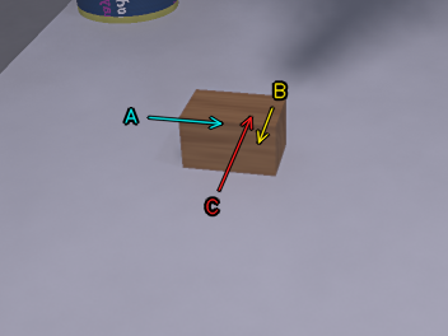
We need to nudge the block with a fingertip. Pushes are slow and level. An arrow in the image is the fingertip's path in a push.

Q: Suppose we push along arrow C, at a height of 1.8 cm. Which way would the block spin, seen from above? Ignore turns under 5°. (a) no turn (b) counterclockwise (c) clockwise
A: b

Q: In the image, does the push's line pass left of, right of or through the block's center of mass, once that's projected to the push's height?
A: Right of it

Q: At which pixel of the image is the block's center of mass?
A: (234, 131)

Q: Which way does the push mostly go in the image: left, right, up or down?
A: up

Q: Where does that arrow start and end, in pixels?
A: From (219, 190) to (250, 117)
